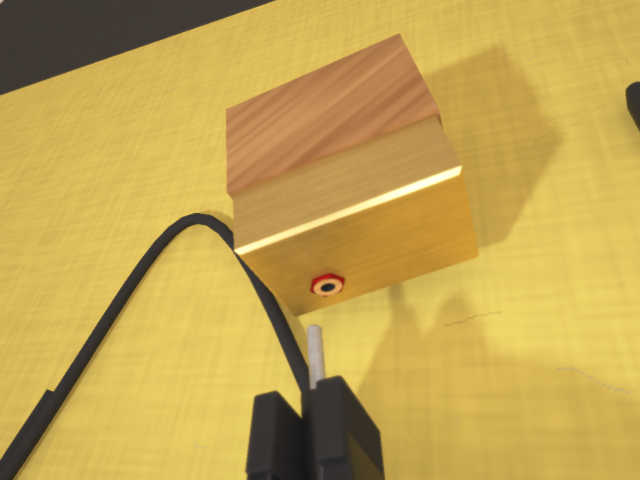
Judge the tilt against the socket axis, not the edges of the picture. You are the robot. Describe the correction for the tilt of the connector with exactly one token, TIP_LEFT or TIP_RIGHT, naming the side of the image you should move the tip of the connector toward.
TIP_LEFT
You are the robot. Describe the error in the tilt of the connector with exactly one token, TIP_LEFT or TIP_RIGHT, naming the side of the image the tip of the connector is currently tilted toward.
TIP_RIGHT
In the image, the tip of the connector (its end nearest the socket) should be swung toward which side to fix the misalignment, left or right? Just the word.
left
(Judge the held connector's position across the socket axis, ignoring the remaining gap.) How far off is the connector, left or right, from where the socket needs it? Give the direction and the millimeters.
5 mm left
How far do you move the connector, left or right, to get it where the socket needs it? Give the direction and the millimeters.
5 mm right
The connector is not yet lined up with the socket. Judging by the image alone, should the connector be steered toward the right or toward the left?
Toward the right
